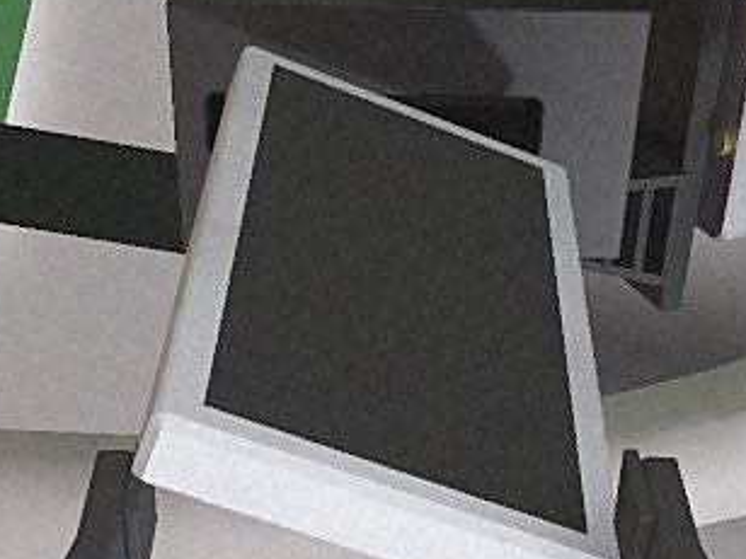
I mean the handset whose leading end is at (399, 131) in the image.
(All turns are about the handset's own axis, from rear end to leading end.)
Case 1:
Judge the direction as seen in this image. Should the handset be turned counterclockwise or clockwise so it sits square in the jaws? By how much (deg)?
counterclockwise, 21 degrees
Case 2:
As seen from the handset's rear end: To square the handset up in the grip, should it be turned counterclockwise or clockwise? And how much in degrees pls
counterclockwise, 21 degrees
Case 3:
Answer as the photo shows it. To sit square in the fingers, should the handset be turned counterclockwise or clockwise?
counterclockwise
